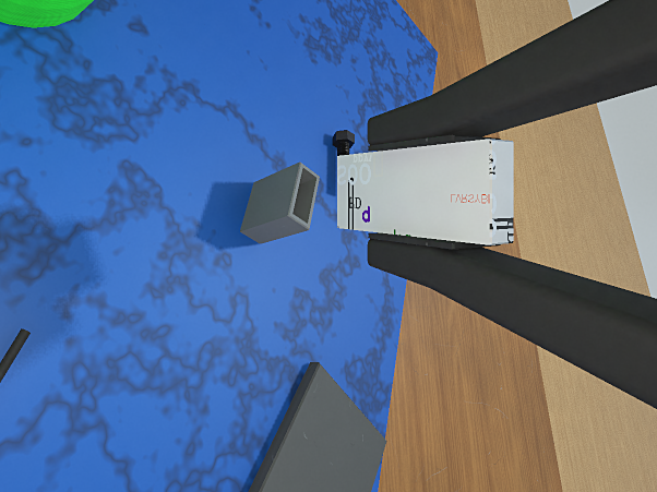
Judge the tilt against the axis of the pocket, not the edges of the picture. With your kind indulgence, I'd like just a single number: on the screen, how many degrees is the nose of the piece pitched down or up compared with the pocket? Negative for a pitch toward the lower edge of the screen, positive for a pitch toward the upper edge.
+12°
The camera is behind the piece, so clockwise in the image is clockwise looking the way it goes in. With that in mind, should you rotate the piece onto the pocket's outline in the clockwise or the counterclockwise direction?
Rotate it in the clockwise direction.
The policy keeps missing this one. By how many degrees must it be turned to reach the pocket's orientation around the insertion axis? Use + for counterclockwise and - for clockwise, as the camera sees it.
-29°
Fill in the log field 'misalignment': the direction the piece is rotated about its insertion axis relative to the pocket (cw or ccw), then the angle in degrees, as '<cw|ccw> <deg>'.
ccw 29
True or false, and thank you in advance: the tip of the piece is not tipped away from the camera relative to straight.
False
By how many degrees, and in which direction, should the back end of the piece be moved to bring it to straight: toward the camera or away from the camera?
17°, away from the camera
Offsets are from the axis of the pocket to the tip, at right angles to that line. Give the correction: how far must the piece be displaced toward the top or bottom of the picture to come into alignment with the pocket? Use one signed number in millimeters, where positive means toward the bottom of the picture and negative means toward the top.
-3.3 mm
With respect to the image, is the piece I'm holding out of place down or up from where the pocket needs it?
down
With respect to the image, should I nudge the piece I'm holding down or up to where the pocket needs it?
up
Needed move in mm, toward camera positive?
-23.1 mm
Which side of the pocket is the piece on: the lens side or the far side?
the lens side
